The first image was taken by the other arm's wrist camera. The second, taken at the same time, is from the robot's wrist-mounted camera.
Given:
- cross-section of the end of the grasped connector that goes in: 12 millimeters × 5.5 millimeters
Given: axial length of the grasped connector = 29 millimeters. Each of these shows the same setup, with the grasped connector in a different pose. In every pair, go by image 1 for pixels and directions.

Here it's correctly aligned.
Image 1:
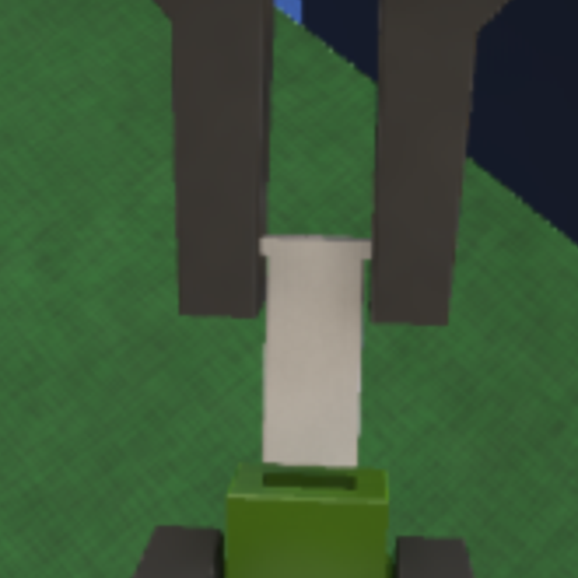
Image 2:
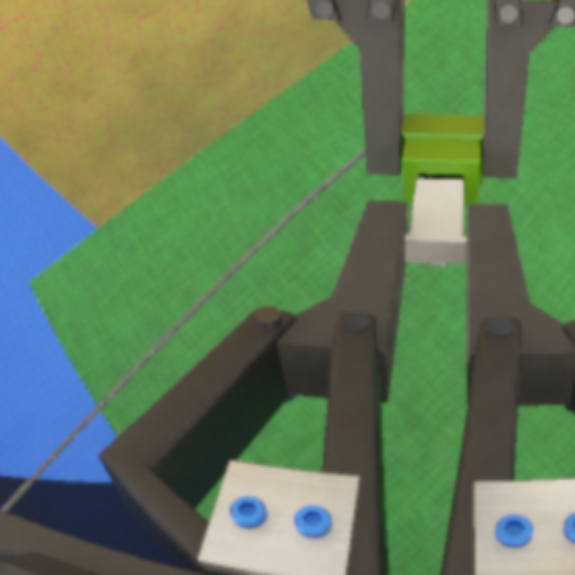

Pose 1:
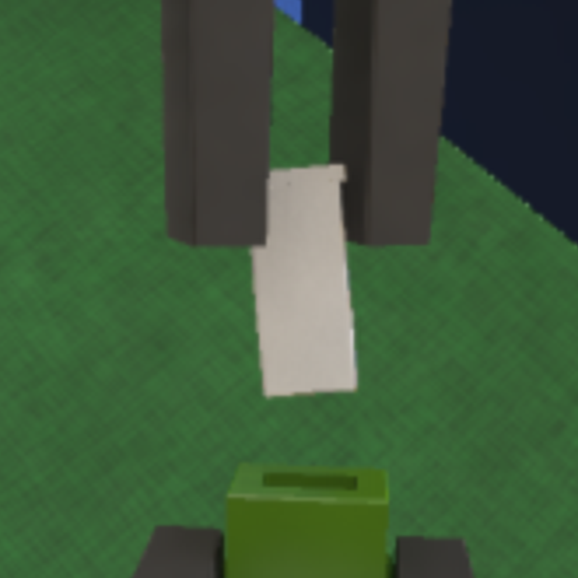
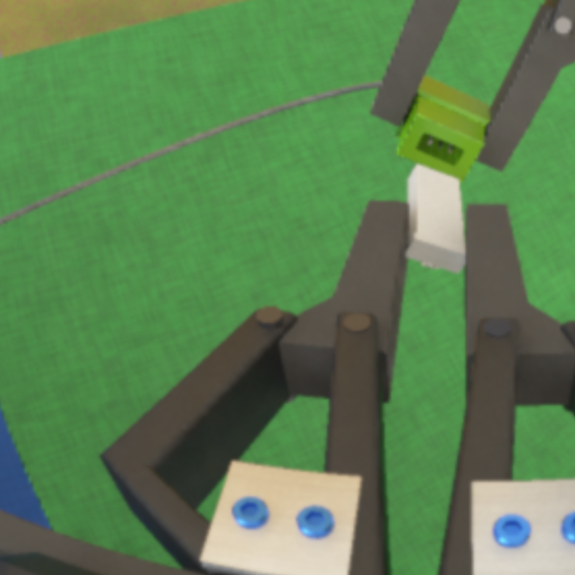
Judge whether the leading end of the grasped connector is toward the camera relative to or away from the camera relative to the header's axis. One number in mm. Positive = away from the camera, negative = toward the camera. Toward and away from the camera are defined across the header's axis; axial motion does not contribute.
3.3
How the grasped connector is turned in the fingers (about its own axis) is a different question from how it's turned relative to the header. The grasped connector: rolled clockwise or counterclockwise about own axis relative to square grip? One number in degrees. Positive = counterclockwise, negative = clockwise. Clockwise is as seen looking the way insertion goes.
-26
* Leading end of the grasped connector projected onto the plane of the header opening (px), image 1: [309, 473]

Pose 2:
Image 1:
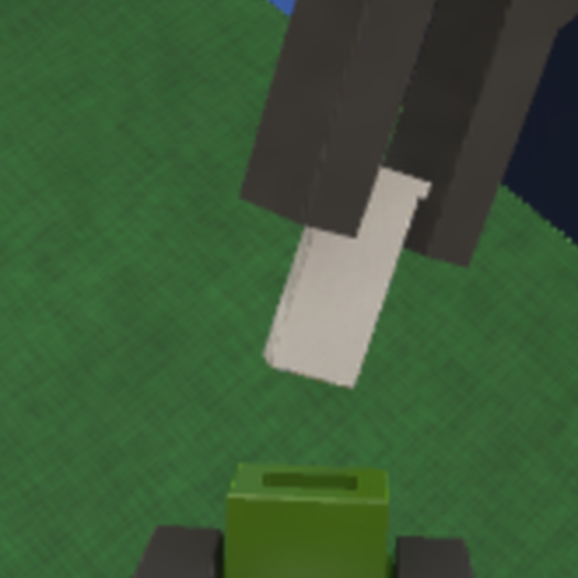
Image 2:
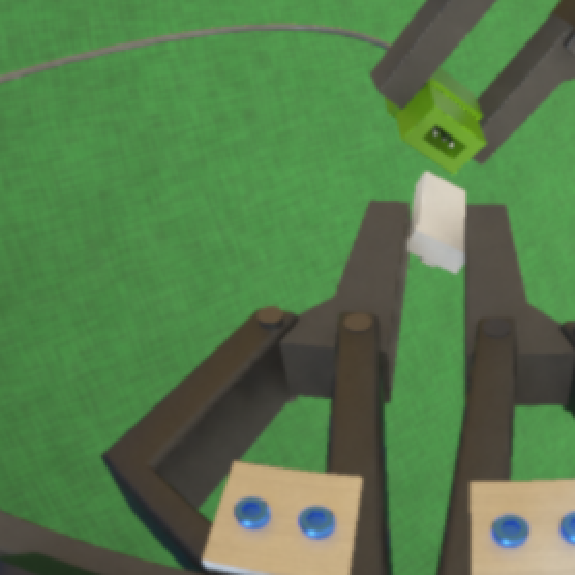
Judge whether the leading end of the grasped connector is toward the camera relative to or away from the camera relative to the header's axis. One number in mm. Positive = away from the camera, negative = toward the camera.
6.1
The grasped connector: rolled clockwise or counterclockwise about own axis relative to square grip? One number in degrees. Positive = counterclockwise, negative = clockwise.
-30
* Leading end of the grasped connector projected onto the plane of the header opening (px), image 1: [304, 466]

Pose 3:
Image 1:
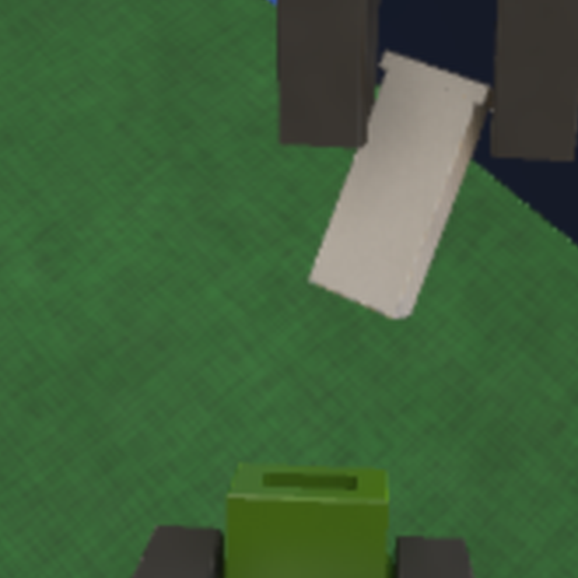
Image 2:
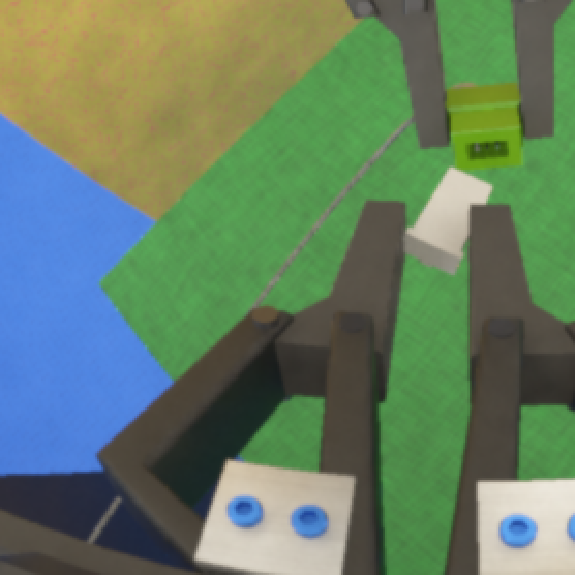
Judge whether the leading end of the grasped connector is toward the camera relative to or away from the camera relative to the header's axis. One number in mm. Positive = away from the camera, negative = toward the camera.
-6.0
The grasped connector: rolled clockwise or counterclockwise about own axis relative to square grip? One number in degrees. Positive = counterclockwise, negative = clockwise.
-16
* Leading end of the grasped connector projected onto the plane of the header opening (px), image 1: [351, 497]

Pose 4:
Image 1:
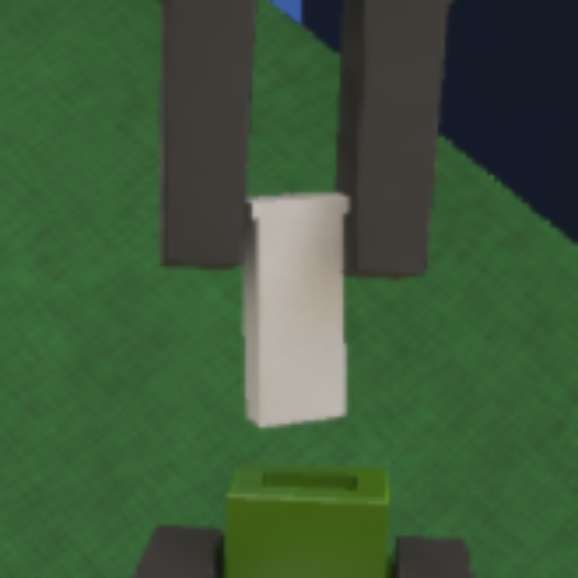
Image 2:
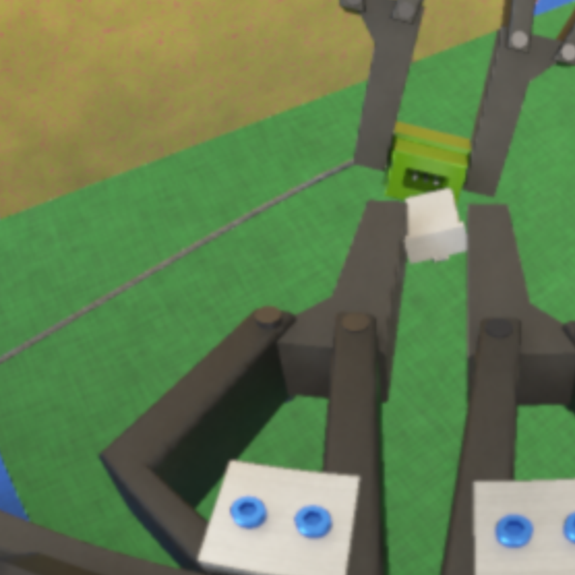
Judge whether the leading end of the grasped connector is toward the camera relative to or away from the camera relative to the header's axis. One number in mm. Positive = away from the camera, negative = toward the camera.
2.9
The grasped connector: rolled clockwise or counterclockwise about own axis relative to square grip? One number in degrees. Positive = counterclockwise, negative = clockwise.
14
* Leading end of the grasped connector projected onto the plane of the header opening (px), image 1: [294, 473]
